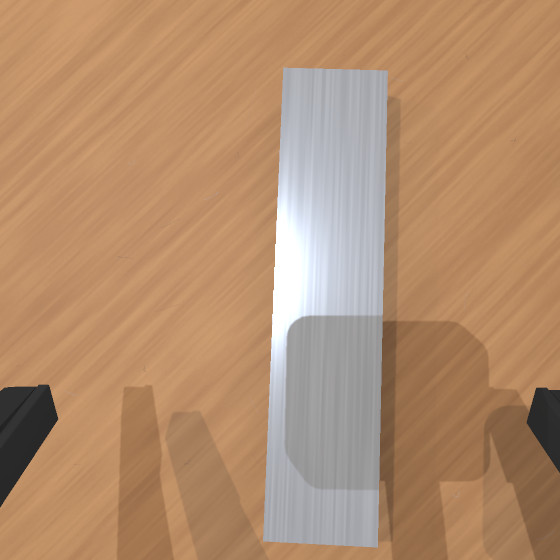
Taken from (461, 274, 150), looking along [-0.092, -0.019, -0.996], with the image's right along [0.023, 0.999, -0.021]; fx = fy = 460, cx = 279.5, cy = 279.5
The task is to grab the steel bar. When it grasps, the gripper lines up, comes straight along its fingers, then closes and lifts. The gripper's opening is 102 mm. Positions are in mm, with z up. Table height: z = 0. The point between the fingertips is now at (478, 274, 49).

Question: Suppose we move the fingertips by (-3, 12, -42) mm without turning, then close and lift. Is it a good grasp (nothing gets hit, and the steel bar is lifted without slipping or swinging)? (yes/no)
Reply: yes

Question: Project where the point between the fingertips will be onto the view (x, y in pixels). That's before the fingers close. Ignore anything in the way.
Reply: (329, 368)
